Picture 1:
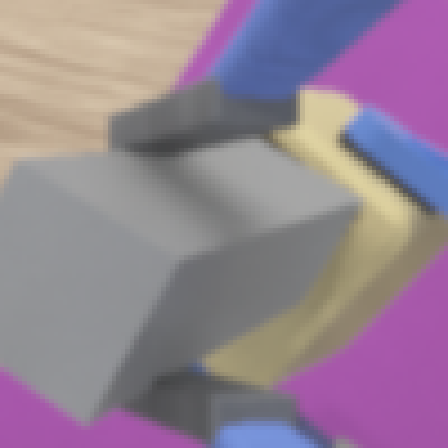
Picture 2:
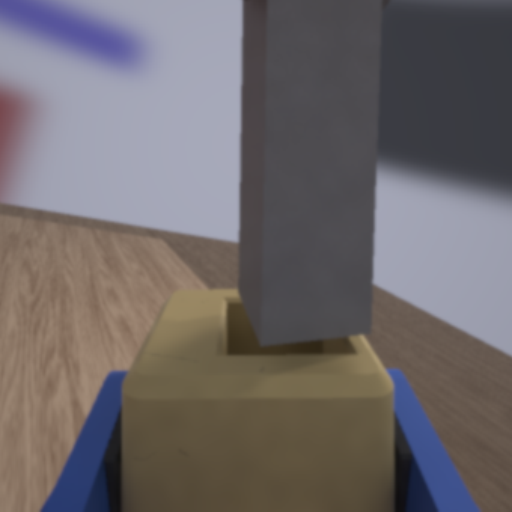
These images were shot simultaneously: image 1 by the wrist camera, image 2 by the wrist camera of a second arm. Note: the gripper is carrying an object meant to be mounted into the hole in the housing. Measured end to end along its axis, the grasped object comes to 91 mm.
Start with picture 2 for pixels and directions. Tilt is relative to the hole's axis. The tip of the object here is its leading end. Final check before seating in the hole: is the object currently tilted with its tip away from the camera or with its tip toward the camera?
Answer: It is tilted with its tip 3° away from the camera.
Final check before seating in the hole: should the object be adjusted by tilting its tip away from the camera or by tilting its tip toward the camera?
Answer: It should be adjusted by tilting its tip 3° toward the camera.
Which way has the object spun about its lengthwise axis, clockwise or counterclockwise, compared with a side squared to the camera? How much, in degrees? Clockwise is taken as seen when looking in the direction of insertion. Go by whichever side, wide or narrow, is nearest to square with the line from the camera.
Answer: 21 degrees counterclockwise
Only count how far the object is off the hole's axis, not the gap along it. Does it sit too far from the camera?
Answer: No.
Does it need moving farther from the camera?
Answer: Yes.
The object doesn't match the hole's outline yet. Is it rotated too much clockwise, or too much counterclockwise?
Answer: It's rotated too much counterclockwise.
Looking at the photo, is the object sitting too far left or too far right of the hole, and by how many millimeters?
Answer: Too far right, 3 mm
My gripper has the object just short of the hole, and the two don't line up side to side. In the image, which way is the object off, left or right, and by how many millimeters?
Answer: Right, 3 mm
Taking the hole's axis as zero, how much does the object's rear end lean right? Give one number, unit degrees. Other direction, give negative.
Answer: +1
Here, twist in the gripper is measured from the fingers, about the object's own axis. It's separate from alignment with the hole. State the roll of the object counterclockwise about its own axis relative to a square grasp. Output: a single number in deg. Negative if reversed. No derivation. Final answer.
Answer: -31
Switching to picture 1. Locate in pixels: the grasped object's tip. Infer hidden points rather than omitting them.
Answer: (280, 220)
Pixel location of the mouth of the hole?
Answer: (259, 220)
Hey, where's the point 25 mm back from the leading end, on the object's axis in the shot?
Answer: (237, 234)
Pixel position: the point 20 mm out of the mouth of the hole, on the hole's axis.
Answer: (218, 226)
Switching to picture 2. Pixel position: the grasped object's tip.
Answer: (297, 311)
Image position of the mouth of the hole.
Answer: (279, 321)
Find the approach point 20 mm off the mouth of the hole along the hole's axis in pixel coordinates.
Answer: (279, 220)
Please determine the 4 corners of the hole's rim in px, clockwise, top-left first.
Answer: (226, 299), (323, 298), (351, 351), (221, 352)
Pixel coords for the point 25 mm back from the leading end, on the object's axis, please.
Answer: (300, 179)
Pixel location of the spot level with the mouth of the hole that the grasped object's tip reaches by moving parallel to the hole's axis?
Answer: (297, 329)
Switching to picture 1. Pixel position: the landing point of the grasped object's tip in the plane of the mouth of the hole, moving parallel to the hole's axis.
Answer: (286, 219)
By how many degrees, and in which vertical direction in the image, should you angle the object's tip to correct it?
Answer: 2° down
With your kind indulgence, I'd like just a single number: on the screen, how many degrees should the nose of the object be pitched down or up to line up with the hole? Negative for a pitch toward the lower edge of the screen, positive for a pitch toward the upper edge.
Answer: -2°
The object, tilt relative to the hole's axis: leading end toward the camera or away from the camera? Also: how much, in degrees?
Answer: 3 degrees away
